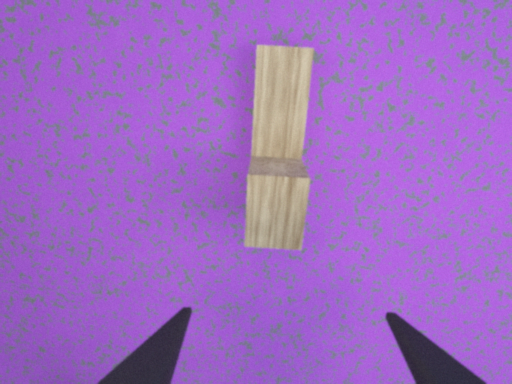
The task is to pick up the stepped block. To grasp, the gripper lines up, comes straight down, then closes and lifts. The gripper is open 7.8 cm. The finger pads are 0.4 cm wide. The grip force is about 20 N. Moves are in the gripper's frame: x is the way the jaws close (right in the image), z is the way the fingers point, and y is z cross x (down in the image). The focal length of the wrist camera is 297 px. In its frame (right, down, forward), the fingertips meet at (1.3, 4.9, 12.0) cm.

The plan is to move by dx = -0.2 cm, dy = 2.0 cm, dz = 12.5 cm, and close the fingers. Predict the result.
It's held firmly, and lifts cleanly.

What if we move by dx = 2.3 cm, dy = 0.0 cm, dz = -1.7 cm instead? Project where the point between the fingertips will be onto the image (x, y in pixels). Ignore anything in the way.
(357, 351)

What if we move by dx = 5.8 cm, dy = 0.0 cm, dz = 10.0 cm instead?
(360, 212)

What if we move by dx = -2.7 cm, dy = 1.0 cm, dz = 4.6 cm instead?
(233, 265)
